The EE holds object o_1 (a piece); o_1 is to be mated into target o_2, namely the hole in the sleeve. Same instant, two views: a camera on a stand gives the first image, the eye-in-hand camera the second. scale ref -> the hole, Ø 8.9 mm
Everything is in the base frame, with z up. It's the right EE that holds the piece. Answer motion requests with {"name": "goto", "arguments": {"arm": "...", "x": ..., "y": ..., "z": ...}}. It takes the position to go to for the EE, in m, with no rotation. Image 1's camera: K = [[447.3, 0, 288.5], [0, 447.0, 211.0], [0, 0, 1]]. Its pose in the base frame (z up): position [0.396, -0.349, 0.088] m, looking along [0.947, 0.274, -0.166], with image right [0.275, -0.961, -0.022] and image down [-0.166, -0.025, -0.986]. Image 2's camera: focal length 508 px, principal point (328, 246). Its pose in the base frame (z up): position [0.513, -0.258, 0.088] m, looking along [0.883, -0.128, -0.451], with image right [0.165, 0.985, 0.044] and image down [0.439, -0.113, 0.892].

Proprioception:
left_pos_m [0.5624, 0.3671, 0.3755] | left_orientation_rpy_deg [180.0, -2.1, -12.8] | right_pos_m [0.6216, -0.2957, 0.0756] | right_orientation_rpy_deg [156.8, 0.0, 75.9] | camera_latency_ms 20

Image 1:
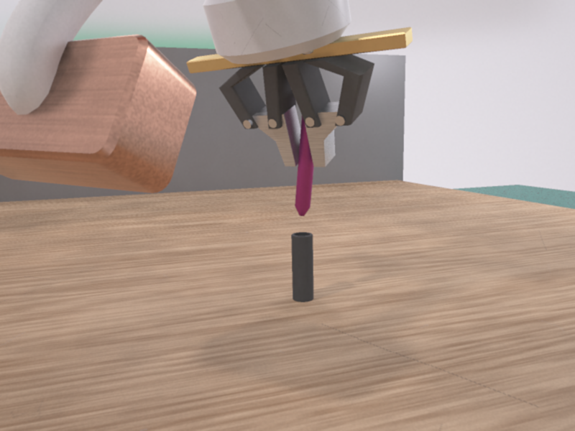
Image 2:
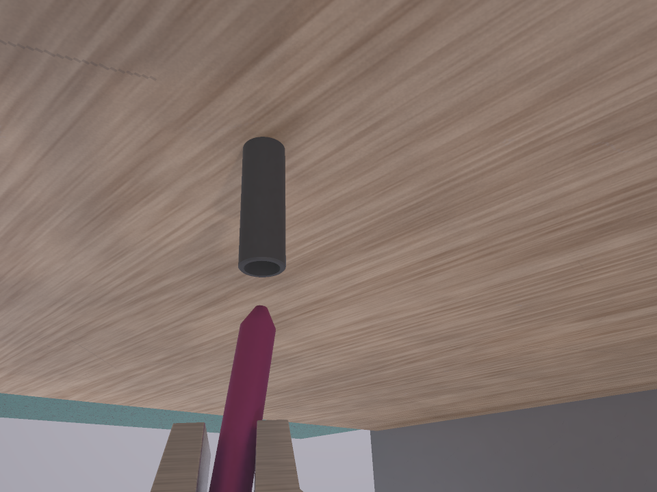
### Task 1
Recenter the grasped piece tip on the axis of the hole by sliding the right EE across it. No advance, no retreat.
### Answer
{"name": "goto", "arguments": {"arm": "right", "x": 0.6215, "y": -0.2957, "z": 0.0756}}

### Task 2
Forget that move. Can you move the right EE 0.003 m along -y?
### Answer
{"name": "goto", "arguments": {"arm": "right", "x": 0.6216, "y": -0.2987, "z": 0.0756}}

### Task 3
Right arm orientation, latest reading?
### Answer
[156.8, 0.0, 75.9]
